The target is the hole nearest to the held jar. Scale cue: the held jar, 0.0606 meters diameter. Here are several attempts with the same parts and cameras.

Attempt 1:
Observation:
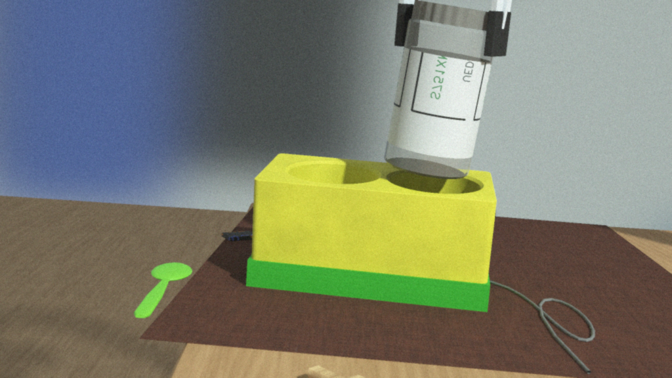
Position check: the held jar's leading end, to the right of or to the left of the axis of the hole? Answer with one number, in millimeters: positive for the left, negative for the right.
7.2
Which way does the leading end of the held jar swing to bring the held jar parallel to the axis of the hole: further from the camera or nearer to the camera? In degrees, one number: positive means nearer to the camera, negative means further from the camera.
-2
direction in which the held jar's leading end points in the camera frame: [-0.16, 0.96, 0.24]

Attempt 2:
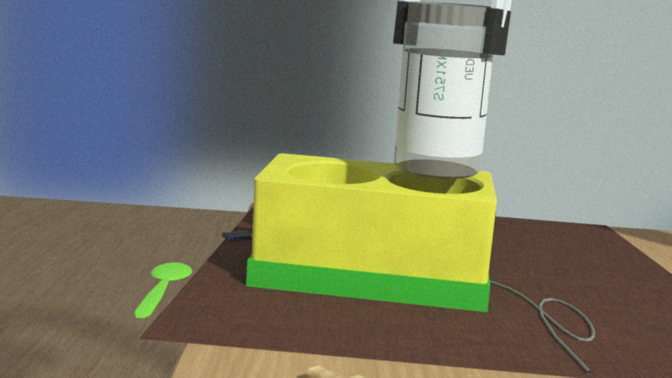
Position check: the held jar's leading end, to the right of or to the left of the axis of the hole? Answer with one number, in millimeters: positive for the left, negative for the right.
-0.4
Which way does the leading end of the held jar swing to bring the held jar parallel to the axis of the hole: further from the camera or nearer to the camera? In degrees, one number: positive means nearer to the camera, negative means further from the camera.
0
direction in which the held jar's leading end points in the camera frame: [-0.06, 0.96, 0.26]

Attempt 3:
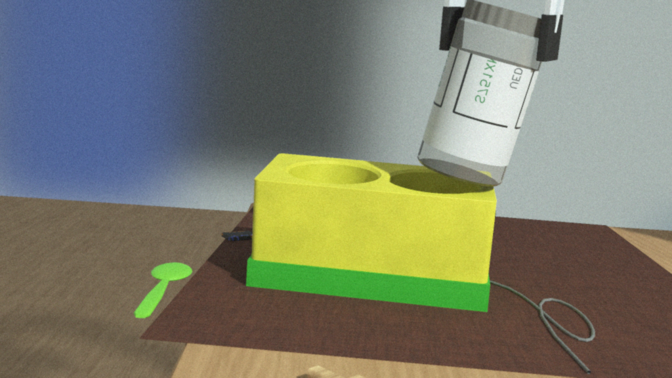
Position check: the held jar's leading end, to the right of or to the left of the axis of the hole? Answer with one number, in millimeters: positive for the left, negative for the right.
-15.8
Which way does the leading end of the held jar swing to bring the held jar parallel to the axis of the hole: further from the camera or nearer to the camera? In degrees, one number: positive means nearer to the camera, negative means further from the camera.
-2
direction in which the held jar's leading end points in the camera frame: [-0.26, 0.93, 0.25]
